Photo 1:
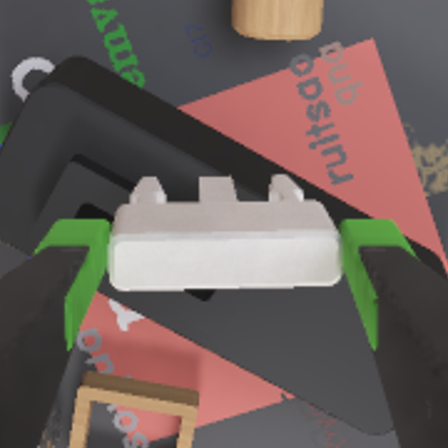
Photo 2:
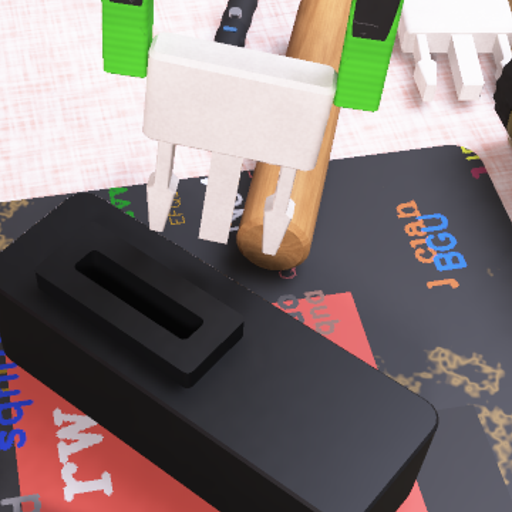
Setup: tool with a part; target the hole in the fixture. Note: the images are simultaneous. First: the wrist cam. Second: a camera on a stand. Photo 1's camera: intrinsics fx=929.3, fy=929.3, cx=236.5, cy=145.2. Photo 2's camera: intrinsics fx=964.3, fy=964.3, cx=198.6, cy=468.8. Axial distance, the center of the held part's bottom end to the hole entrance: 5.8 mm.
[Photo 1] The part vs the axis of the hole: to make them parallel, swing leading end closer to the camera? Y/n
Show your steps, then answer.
Leading end at [214, 191]
30 mm back along its center line: [222, 233]
If it were straight, that would be at [205, 246]
The difference has a component of 16.3 px closer to the camera
At about 5.22 px/mm, that's 16.3 / 5.22 = 3.1 mm
Its tail end leans asin(3.1 / 30) = 6° that way, so its leading end points farther from the camera
Final answer: Yes
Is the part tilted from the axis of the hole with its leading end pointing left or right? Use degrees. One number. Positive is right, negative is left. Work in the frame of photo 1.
-4
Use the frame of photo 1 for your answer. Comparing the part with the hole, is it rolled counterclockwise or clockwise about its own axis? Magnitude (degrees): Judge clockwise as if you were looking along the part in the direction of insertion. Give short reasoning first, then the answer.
Across its leading end, its midline runs from [141, 192] to [287, 189]
Matched to the hole, that would run from [150, 156] to [277, 224]
So it's rolled about 30° counterclockwise
Final answer: 30° counterclockwise
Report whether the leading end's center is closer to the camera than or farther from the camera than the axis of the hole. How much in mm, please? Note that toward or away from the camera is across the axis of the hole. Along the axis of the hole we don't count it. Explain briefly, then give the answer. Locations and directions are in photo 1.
Photo 1: leading end at [214, 191], hole at [146, 252]
Photo 2: leading end at [214, 233], hole at [137, 293]
Let g be the gap along the axis, d the offset away from photo 1's camera, and s the offset to the right in photo 1
s ≈ 11.0 mm
In photo 1 it looks -16.4 mm out along the axis: 0.41 g + 0.91 d - 0.06 s = -16.4
In photo 2 it looks 13.0 mm out along the axis: 0.65 g - 0.67 d - 0.36 s = 13.0
Solving: g = 5.6 mm, d = -19.8 mm
Final answer: 19.8 mm closer
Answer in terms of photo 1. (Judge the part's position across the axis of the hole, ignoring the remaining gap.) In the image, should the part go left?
Yes
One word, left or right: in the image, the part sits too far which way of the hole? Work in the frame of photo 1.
right
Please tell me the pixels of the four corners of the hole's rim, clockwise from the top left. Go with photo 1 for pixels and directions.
[83, 199], [224, 275], [207, 303], [67, 228]
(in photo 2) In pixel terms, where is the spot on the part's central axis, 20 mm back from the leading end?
[226, 164]
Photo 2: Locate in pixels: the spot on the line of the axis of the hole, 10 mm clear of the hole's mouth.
[135, 264]
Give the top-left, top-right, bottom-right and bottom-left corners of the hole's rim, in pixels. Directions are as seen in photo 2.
[71, 267], [93, 248], [206, 321], [184, 341]
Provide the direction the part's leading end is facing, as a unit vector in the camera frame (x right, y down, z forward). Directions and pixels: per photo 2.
[-0.12, 0.56, 0.82]
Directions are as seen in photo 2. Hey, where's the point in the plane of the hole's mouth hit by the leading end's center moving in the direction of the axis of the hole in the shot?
[213, 250]
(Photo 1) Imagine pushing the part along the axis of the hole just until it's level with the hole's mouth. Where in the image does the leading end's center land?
[216, 182]
